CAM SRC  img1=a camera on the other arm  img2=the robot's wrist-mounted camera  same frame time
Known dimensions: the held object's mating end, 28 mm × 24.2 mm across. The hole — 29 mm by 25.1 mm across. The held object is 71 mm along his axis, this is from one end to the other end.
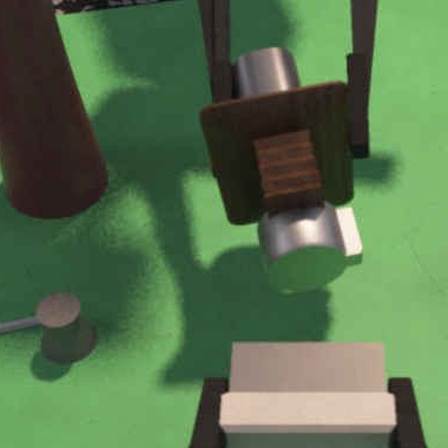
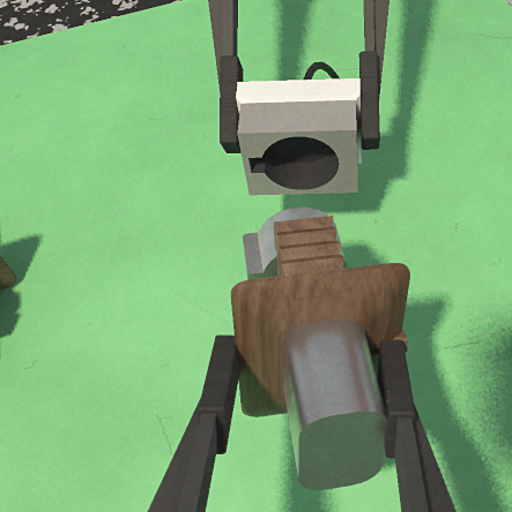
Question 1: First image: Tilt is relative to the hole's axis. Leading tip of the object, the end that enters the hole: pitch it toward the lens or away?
Toward the lens
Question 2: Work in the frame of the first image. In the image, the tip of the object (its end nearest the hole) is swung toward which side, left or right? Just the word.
right
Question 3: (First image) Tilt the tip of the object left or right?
Left
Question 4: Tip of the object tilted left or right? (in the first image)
Right
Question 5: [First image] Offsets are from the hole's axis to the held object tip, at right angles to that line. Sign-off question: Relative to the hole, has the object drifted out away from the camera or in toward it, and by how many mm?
In toward the camera, 2.7 mm
